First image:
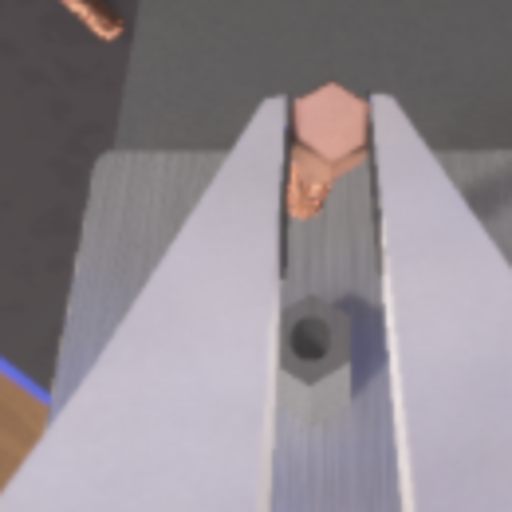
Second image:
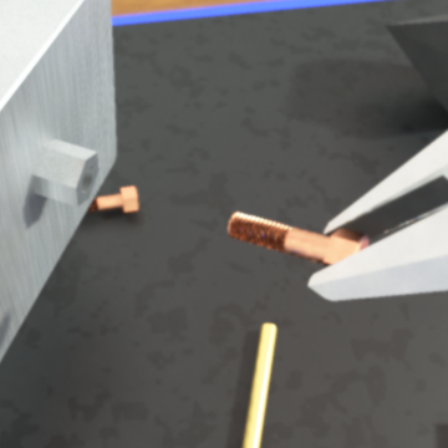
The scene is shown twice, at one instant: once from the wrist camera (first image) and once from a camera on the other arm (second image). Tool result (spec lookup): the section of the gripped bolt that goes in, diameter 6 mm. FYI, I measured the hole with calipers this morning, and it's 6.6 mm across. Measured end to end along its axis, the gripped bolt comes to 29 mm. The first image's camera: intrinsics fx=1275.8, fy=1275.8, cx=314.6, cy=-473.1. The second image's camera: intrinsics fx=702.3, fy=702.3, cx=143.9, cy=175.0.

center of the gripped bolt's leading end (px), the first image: (303, 196)
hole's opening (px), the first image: (310, 338)
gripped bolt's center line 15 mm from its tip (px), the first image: (317, 159)
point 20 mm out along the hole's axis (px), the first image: (306, 262)
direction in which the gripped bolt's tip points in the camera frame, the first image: [-0.13, 0.70, 0.71]
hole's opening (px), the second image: (87, 179)
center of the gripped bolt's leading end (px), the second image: (233, 224)
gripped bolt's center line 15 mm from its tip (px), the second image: (296, 242)
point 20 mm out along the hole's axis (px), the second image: (166, 204)
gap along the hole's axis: 36 mm
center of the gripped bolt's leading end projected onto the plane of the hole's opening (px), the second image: (87, 178)
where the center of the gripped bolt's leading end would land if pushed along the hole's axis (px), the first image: (310, 340)

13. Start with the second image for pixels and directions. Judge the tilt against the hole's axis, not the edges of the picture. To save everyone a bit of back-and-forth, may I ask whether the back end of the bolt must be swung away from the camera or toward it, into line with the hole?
Away

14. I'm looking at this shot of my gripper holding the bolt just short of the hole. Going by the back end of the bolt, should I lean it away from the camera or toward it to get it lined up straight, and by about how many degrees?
Away from the camera, 18.6°
